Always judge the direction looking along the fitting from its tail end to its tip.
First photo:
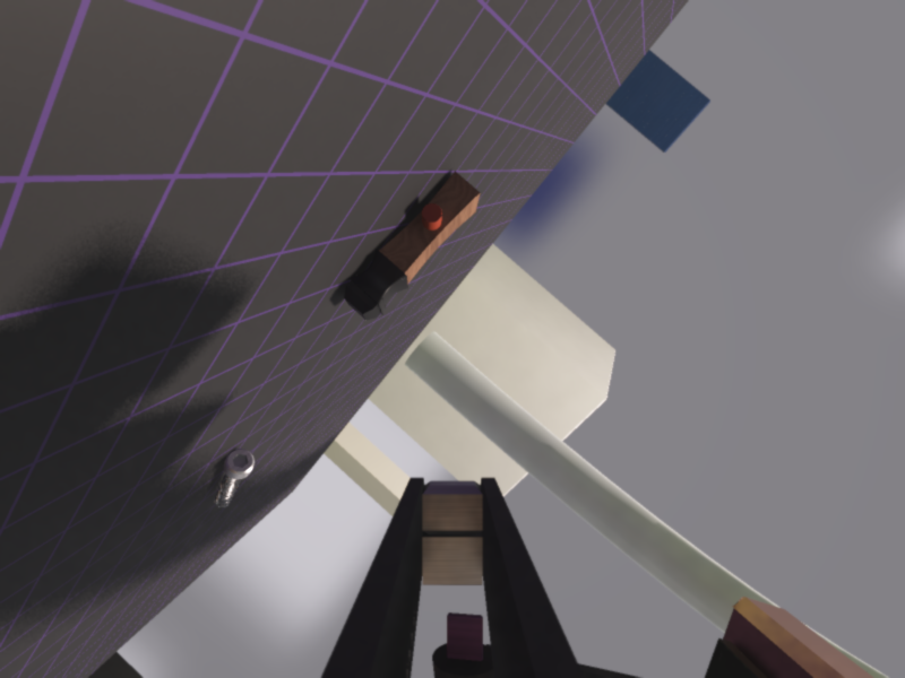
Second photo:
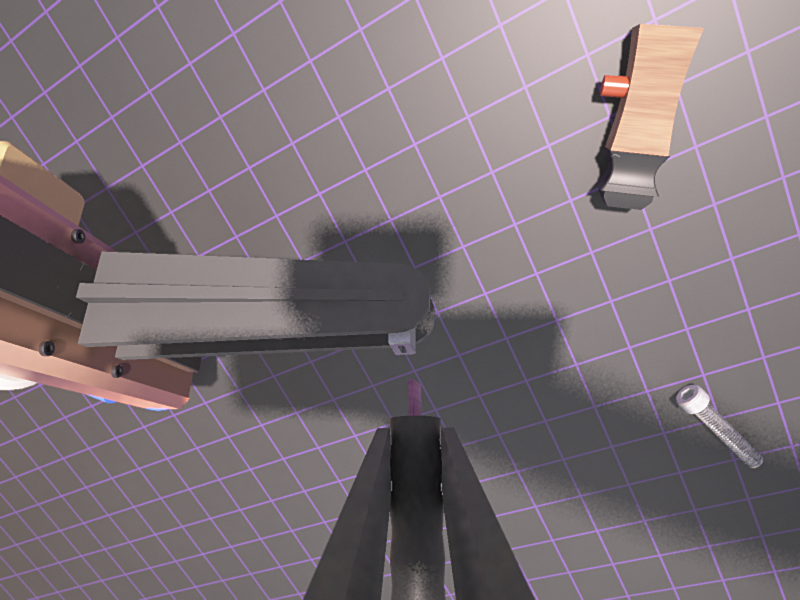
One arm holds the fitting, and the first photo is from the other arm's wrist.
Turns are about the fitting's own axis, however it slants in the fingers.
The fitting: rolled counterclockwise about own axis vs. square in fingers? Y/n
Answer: yes
